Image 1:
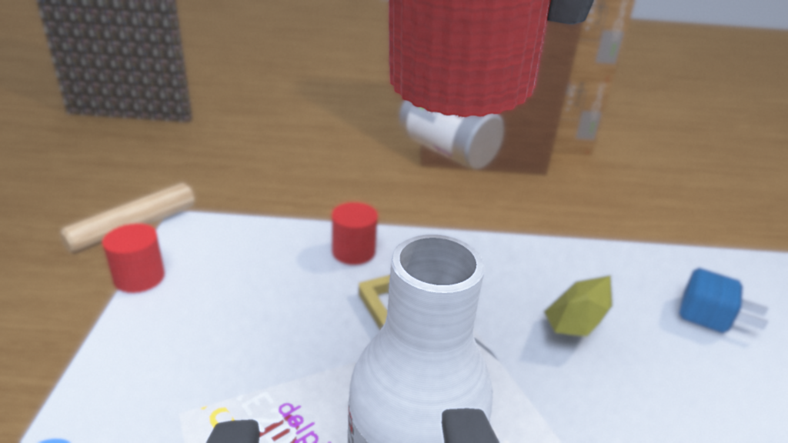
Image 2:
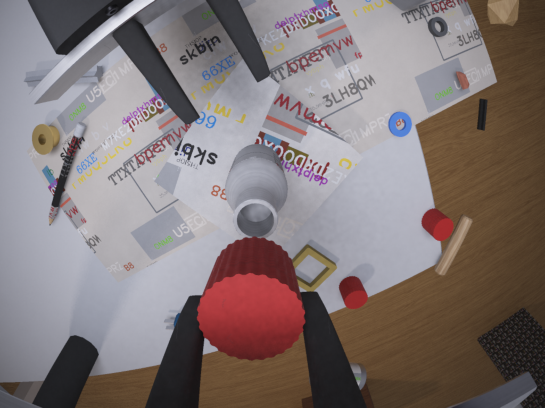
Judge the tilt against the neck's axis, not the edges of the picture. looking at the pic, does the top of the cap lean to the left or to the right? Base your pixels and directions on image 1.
left

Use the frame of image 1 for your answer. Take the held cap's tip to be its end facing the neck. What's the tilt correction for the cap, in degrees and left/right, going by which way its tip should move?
2° left

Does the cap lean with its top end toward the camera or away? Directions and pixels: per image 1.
toward

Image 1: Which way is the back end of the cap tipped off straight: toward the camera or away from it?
The back end is tipped toward the camera.

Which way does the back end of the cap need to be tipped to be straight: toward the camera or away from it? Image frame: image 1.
The back end needs to be tipped away from the camera.
